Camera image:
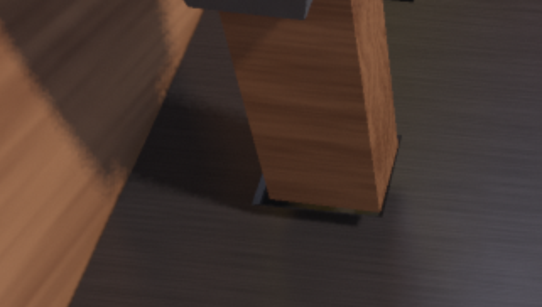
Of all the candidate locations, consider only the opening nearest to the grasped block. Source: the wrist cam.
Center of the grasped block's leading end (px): [335, 172]
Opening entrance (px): [329, 168]
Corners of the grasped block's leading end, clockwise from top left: [293, 134], [397, 146], [380, 212], [269, 199]
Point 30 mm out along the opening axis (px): [305, 51]
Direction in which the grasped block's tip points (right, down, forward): [-0.03, 0.68, 0.74]
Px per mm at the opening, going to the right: 5.8
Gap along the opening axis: 6 mm
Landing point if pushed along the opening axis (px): [339, 194]
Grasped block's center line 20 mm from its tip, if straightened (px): [320, 93]

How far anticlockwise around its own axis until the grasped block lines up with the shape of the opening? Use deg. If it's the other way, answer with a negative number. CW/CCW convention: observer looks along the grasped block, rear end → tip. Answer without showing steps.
1.3

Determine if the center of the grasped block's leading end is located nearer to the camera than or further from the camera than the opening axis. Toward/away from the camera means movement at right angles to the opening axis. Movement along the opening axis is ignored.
Nearer

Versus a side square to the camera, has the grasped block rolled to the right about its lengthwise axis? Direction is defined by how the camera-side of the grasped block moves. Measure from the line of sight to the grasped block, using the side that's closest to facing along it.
No

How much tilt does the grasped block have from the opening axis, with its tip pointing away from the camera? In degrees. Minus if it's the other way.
0.2
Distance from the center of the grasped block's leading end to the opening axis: 6 mm
